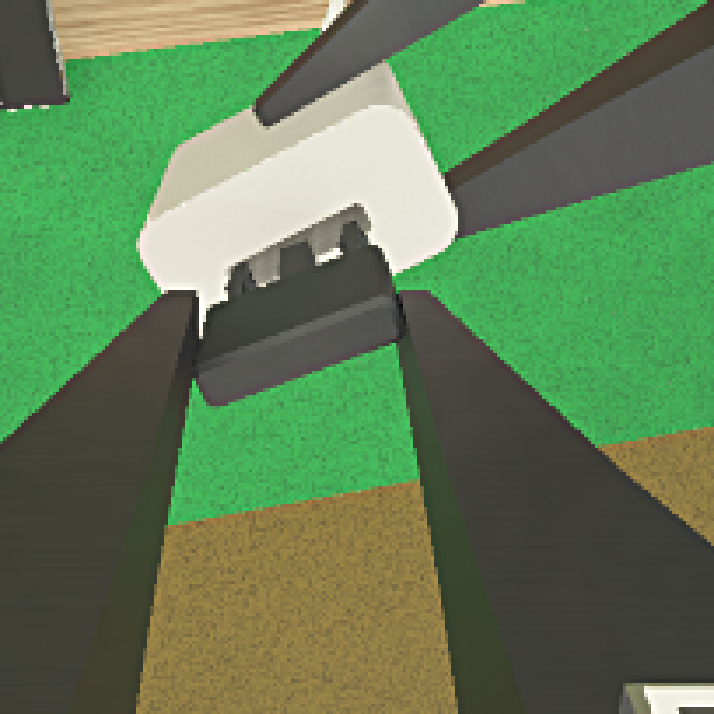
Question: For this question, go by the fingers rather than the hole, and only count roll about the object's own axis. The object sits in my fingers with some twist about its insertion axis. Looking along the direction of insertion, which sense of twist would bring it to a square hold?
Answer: Clockwise

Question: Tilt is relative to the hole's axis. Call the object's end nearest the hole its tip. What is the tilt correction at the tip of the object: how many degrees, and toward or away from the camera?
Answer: 2° toward the camera

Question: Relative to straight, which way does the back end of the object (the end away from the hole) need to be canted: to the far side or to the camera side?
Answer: Far side

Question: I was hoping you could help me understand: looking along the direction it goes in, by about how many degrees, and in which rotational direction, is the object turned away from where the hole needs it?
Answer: 6° clockwise

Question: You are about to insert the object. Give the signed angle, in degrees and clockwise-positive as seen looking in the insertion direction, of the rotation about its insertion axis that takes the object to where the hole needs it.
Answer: -6°

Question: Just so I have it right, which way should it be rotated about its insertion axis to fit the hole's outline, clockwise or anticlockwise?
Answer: Anticlockwise
